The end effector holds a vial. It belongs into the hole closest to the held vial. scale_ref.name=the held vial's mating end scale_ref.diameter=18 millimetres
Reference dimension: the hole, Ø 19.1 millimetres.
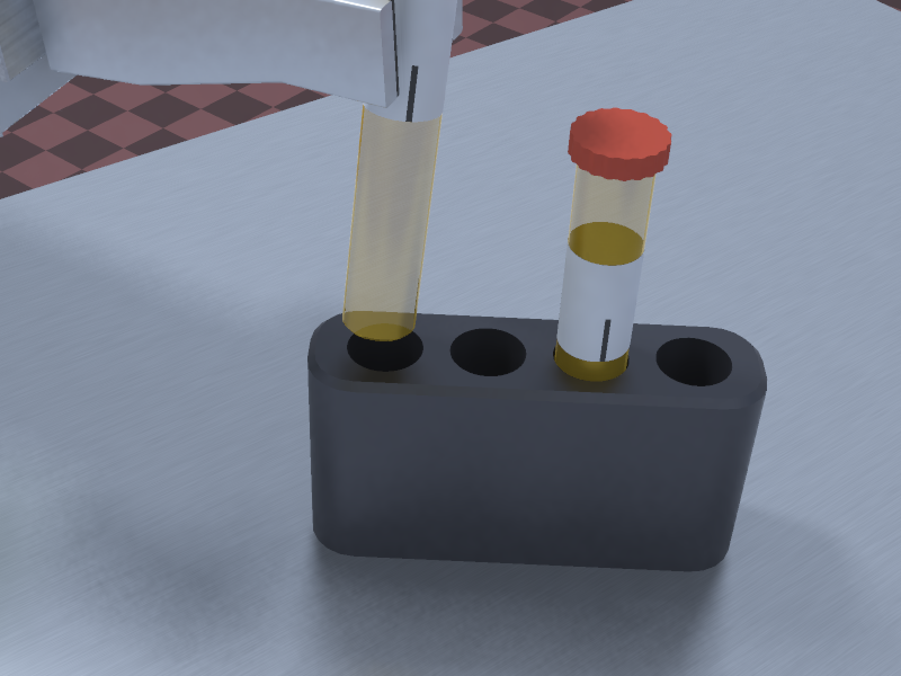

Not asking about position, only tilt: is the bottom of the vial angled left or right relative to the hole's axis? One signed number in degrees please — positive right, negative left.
-5
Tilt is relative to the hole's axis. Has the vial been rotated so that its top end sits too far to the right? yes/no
yes
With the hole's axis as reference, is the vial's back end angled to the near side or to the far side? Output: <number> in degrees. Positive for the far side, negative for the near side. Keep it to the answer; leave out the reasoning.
7
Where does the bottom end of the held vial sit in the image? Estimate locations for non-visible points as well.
(378, 323)
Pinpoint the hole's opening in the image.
(385, 347)
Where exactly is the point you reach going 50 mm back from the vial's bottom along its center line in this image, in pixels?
(399, 135)
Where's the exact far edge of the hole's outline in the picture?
(385, 323)
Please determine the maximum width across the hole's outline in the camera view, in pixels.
76 px
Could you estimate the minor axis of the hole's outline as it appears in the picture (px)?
48 px
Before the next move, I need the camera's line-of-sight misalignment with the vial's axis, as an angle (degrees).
59 deg
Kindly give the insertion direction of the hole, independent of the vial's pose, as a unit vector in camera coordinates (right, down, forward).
[-0.04, 0.78, 0.62]
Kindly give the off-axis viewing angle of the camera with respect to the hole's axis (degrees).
51 deg
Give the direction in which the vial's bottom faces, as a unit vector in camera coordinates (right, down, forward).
[-0.12, 0.85, 0.51]
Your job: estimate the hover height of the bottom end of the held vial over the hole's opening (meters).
0.0077 m
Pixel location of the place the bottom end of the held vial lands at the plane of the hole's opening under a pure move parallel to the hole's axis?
(378, 348)
